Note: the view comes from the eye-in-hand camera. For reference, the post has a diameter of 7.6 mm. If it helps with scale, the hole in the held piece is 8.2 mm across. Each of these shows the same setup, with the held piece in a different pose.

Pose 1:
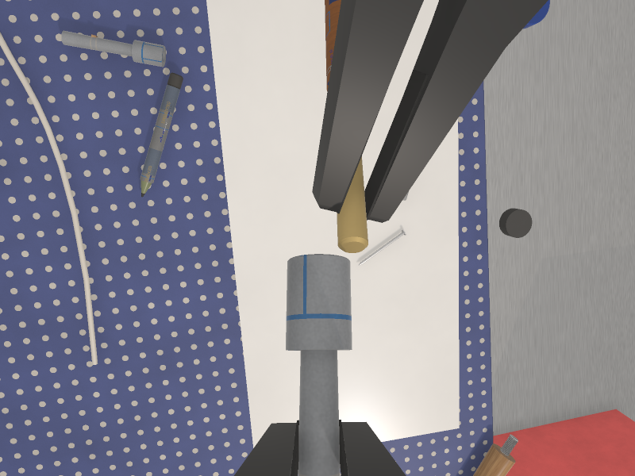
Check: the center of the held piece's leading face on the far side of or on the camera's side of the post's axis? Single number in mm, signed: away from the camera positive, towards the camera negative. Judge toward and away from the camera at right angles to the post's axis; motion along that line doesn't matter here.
+2.7
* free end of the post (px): (353, 247)
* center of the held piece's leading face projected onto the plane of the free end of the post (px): (318, 253)
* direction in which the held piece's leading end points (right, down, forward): [-0.01, -0.96, 0.27]
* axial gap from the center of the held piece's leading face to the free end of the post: 2.1 mm

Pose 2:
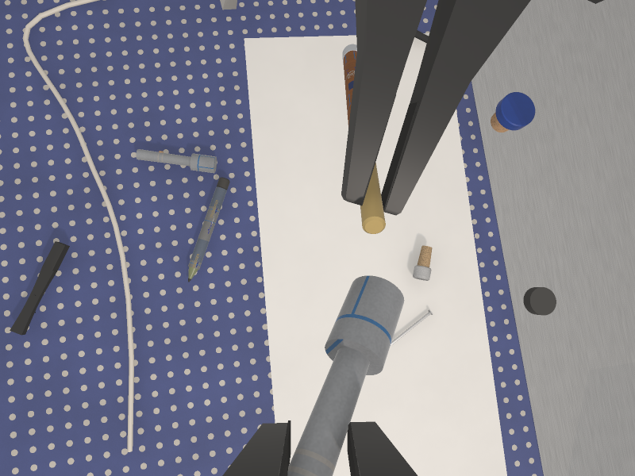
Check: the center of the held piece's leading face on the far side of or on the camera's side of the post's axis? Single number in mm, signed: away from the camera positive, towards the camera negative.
+4.5
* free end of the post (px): (374, 227)
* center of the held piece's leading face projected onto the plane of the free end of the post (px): (371, 237)
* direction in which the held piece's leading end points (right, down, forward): [0.37, -0.67, 0.64]
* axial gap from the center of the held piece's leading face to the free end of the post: 23.9 mm

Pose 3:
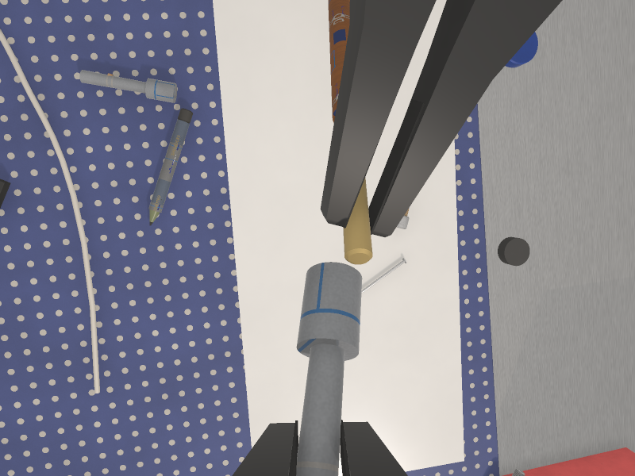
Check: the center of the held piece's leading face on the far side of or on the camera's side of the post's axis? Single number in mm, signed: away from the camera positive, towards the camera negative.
+7.1
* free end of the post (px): (358, 258)
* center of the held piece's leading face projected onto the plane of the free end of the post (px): (334, 273)
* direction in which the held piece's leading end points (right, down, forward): [0.09, -0.81, 0.58]
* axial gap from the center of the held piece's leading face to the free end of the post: 0.9 mm

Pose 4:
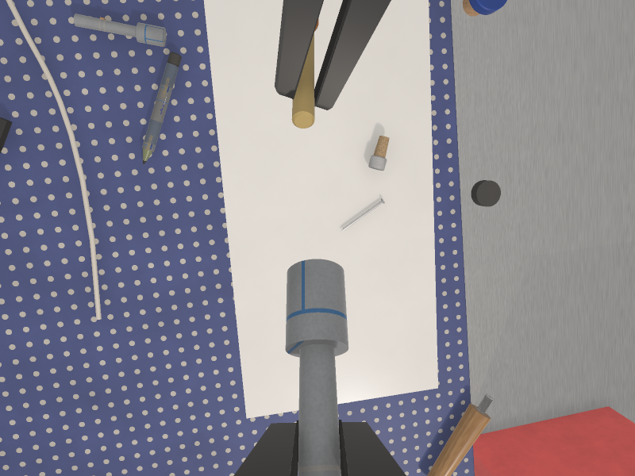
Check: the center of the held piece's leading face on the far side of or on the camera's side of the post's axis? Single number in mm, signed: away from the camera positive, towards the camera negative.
+4.9
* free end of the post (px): (303, 121)
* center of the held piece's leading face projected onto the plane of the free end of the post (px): (314, 132)
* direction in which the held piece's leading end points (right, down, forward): [-0.03, -0.85, 0.53]
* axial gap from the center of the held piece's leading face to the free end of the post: 53.9 mm

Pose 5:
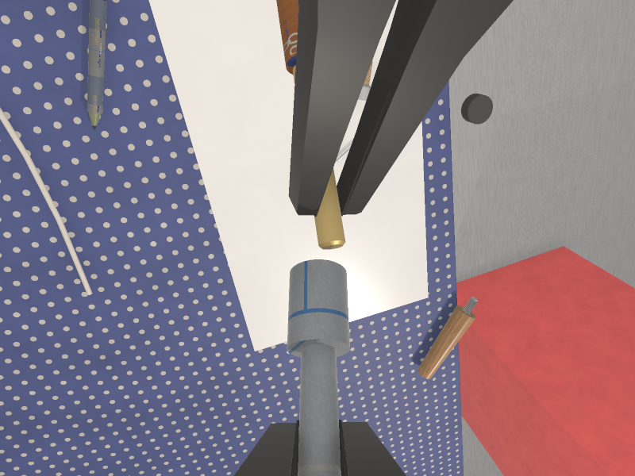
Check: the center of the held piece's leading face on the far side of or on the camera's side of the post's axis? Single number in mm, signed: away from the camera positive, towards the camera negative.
+1.1
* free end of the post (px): (332, 247)
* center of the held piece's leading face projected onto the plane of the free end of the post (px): (314, 250)
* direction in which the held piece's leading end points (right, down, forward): [-0.01, -0.84, 0.54]
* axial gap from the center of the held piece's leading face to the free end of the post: 6.4 mm
